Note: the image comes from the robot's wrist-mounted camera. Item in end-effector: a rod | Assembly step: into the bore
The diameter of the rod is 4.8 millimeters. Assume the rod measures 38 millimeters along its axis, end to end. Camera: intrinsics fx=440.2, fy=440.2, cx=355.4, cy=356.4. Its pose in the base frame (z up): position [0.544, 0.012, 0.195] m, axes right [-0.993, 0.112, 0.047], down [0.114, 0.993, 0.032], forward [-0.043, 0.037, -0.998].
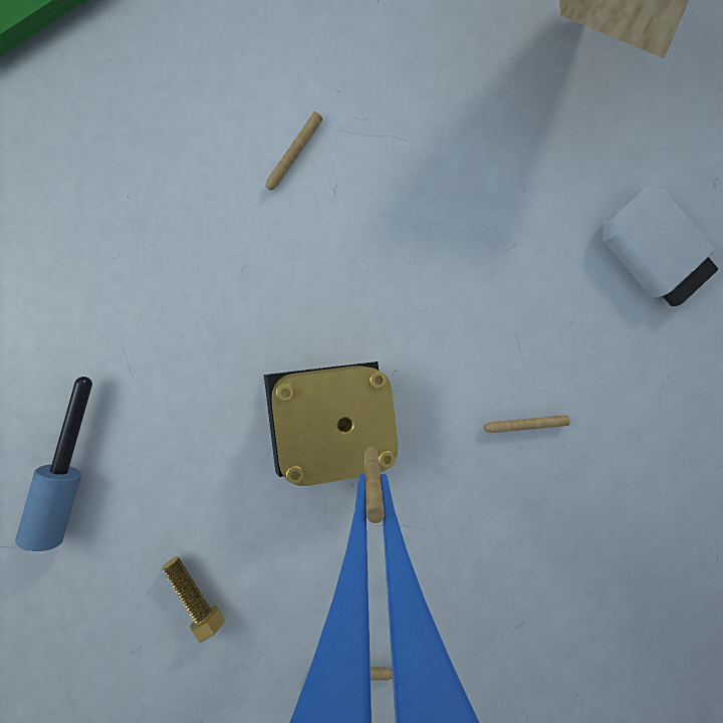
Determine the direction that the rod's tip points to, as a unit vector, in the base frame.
[-0.07, -0.23, -0.97]

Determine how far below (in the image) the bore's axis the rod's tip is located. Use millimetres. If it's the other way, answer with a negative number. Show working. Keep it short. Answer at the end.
Tip at (371, 451), bore at (345, 425)
Gap along the axis ≈ 17.0 mm
Pushed straight in, it lands at (361, 441)
Its miss has a component of 16.6 px toward the bottom of the picture
Scale that way ≈ 2.54 px/mm
Offset = 16.6 / 2.54 = 6.5 mm
Answer: 6.5

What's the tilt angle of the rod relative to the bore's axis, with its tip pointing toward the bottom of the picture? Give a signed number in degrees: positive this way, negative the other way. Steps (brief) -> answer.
Tip at (371, 451)
30 mm back along its center line: (374, 499)
If it were straight, that would be at (394, 474)
The difference has a component of 25.7 px toward the bottom of the picture
At about 3.43 px/mm, that's 25.7 / 3.43 = 7.5 mm
Its rear end leans asin(7.5 / 30) = 14° that way, so its tip points toward the top of the picture
Answer: -14

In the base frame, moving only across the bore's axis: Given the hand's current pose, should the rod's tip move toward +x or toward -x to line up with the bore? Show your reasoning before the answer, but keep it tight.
Move to the right ≈ -6.3 mm, along [-0.98, 0.11, -0.15]
Move toward the bottom of the picture ≈ -6.6 mm, along [0.11, 0.99, 0.02]
x: -6.3 × -0.98 + -6.6 × 0.11 = 5.4 mm
Answer: +x

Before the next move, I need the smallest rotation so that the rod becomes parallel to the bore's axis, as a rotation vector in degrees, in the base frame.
[13, -13, 2]

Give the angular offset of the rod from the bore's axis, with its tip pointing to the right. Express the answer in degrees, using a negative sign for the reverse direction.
11

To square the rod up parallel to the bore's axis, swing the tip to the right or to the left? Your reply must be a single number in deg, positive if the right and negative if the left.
-11

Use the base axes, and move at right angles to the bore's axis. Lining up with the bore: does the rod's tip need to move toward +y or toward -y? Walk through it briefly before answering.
Move to the right ≈ -6.3 mm, along [-0.98, 0.11, -0.15]
Move toward the bottom of the picture ≈ -6.6 mm, along [0.11, 0.99, 0.02]
y: -6.3 × 0.11 + -6.6 × 0.99 = -7.2 mm
Answer: -y
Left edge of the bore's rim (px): (338, 425)
